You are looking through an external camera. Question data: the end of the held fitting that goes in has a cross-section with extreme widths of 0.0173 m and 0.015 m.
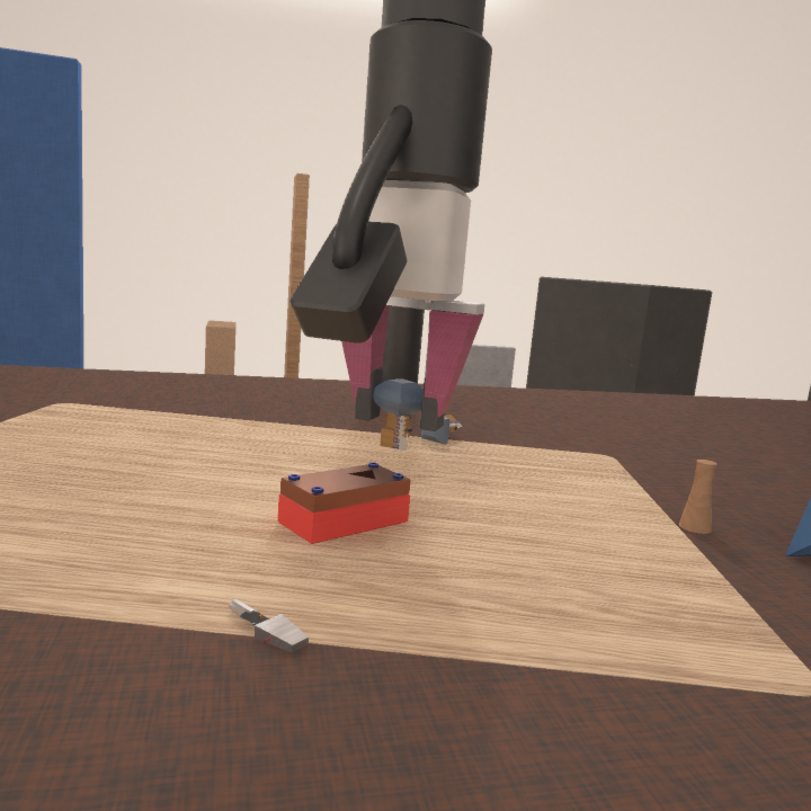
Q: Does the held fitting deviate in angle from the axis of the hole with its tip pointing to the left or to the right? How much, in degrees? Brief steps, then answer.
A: Tip at (396, 446)
30 mm back along its center line: (400, 398)
If it were straight, that would be at (400, 398)
The difference has a component of 0.3 px to the right
At about 1.66 px/mm, that's 0.3 / 1.66 = 0.2 mm
Its rear end leans asin(0.2 / 30) = 0° that way
=> 0°
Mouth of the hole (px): (365, 474)
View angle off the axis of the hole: 73°
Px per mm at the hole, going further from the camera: 0.5
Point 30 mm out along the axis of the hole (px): (368, 426)
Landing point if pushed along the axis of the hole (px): (393, 474)
